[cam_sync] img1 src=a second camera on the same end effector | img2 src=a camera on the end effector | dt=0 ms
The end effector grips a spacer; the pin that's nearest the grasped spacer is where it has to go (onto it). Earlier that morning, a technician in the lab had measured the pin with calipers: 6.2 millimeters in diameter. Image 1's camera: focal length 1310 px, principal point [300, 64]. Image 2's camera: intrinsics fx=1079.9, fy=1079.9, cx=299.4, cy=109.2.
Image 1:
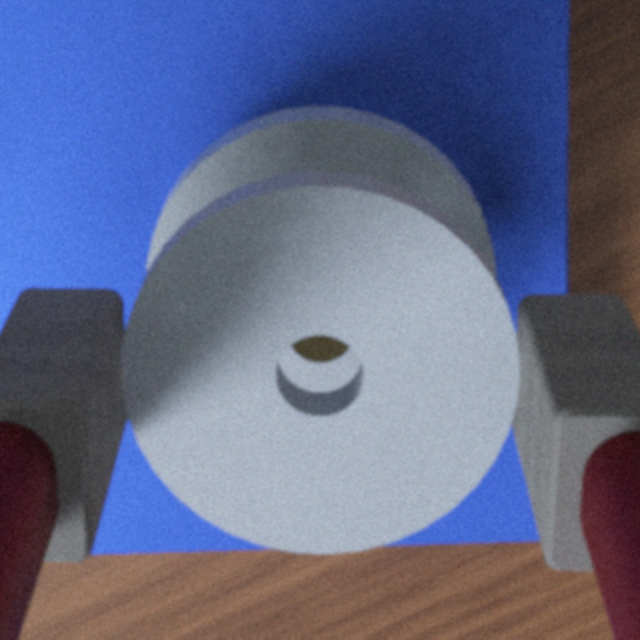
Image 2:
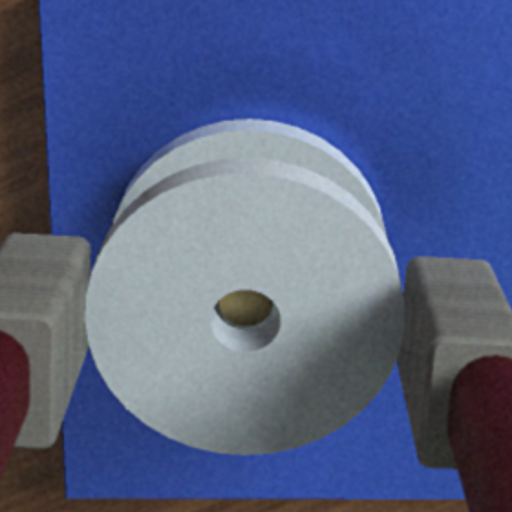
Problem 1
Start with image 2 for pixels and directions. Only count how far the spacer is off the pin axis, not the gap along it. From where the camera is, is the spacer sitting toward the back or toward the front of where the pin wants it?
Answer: front

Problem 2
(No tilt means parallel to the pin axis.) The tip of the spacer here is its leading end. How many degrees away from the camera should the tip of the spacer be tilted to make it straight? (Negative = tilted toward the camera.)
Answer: 2°

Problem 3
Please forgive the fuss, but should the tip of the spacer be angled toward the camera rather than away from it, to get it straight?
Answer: No

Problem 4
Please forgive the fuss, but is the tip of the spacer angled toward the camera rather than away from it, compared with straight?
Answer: Yes
